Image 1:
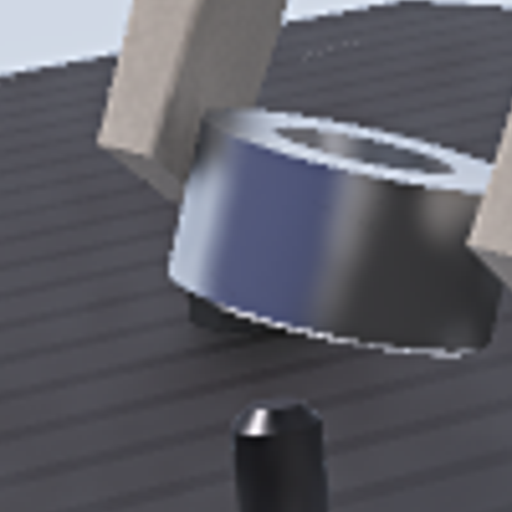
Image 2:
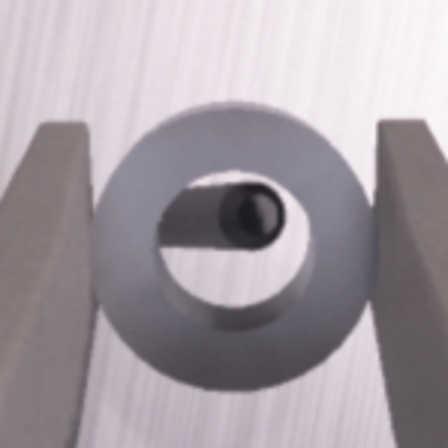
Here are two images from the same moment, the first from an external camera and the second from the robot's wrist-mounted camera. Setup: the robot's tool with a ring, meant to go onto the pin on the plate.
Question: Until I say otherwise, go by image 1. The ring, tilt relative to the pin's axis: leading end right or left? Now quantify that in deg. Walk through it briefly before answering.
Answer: Leading end at (328, 308)
10 mm back along its center line: (359, 174)
If it were straight, that would be at (315, 172)
The difference has a component of 43.8 px right
At about 14.03 px/mm, that's 43.8 / 14.03 = 3.1 mm
Its tail end leans asin(3.1 / 10) = 18° that way, so its leading end points left
=> 18 degrees left

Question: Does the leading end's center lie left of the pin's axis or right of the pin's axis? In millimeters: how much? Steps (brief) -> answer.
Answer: Leading end at (328, 308), pin at (273, 403)
Gap along the axis ≈ 6.6 mm
Pushed straight on, it lands at (337, 398)
Its miss has a component of 63.7 px right
Scale that way ≈ 13.78 px/mm
Offset = 63.7 / 13.78 = 4.6 mm
=> 4.6 mm right
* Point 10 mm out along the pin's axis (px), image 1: (260, 269)
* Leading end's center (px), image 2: (233, 233)
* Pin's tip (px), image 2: (257, 215)
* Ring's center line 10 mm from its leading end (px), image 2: (233, 249)
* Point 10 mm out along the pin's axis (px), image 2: (291, 214)
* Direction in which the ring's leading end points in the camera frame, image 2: [0.01, -0.16, 0.99]
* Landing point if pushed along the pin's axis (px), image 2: (213, 233)

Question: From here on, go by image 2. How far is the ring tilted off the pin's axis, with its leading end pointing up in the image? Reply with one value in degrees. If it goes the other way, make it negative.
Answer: 7

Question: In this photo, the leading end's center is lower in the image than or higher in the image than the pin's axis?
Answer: Lower

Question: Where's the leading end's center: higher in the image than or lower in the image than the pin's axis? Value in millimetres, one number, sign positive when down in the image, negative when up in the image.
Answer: 1.6
